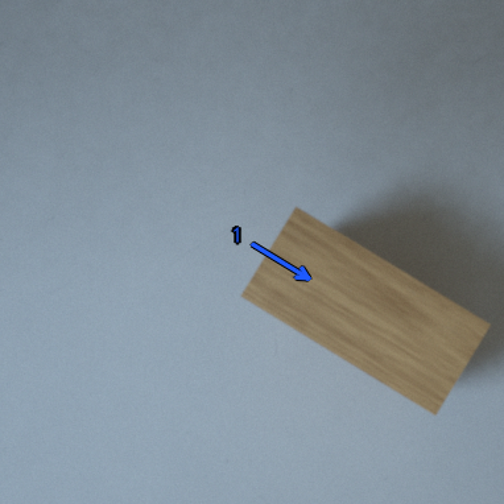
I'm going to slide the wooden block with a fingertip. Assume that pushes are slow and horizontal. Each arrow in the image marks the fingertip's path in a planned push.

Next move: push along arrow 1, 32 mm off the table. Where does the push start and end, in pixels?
From (253, 244) to (308, 278)

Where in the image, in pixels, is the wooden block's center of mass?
(365, 313)

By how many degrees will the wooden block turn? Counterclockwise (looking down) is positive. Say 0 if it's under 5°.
0
